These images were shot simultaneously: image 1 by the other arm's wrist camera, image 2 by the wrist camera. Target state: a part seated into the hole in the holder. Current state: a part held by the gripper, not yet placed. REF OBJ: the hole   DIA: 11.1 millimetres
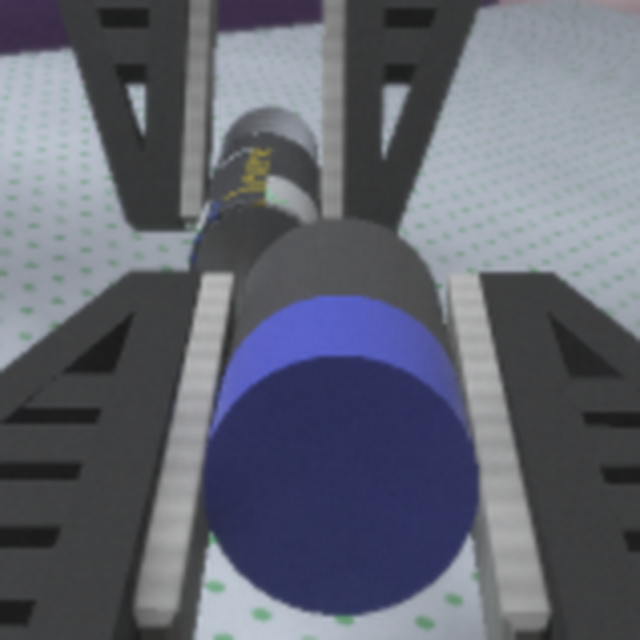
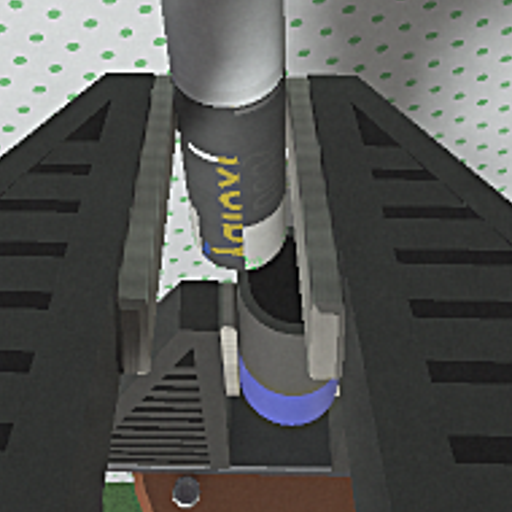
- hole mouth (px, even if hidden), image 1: (340, 314)
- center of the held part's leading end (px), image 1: (257, 265)
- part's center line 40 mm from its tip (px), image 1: (268, 160)
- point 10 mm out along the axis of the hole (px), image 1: (341, 272)
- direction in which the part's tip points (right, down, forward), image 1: [0.01, 0.13, -0.99]
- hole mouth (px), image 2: (294, 278)
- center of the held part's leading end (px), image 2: (239, 228)
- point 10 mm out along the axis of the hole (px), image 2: (297, 234)
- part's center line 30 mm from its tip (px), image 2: (226, 49)
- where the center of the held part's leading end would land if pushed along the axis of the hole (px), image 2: (240, 278)
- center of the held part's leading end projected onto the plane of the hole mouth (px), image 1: (247, 313)
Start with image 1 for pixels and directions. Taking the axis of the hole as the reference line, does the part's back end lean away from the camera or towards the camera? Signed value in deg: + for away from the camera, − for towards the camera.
1
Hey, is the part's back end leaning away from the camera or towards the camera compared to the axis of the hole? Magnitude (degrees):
away, 1°
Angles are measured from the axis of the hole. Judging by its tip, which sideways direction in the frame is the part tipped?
Right
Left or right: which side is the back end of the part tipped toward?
Left
